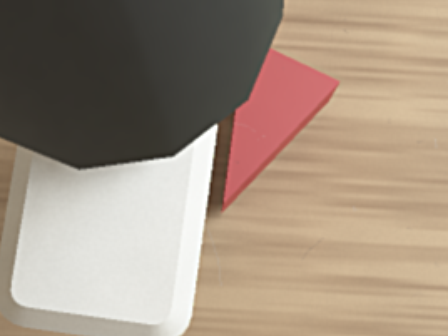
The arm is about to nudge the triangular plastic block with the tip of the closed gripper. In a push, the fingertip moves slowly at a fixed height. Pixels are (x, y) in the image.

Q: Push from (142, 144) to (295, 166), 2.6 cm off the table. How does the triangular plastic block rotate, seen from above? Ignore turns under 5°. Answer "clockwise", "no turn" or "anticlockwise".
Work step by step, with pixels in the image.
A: In the image, it goes mostly right.
The center of mass is at (267, 115).
The push's line passes below the center of mass.
Pushing right, below the center of mass, turns it counterclockwise.
Answer: anticlockwise
